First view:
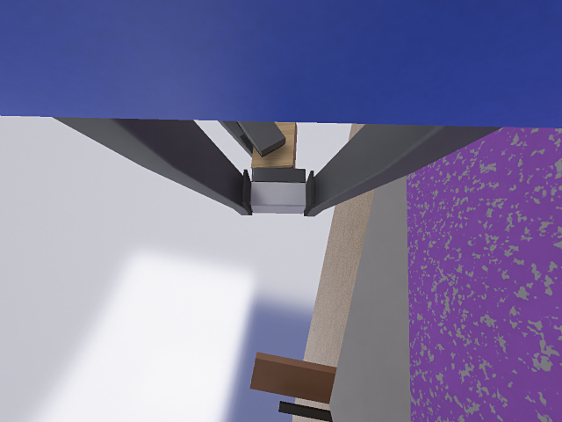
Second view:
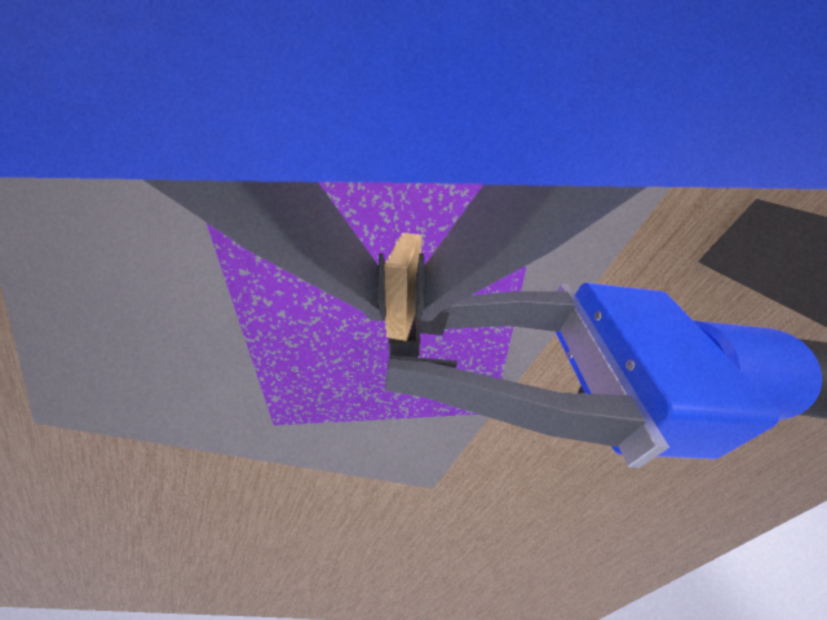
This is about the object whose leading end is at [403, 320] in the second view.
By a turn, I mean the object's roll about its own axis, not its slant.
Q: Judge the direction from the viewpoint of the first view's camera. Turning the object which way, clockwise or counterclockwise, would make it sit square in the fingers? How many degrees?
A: Clockwise, 14 deg

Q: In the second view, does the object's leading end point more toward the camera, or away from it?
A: Away
